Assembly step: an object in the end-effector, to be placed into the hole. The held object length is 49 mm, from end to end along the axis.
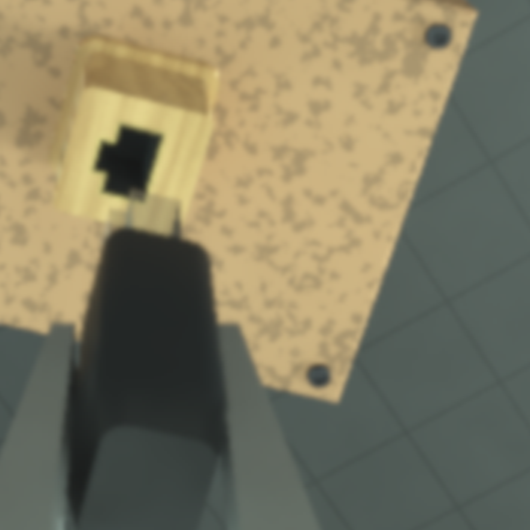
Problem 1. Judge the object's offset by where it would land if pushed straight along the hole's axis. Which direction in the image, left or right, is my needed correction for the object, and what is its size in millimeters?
Left, 2.1 mm
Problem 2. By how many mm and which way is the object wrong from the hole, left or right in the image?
2.1 mm right
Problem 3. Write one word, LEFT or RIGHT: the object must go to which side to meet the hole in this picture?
LEFT
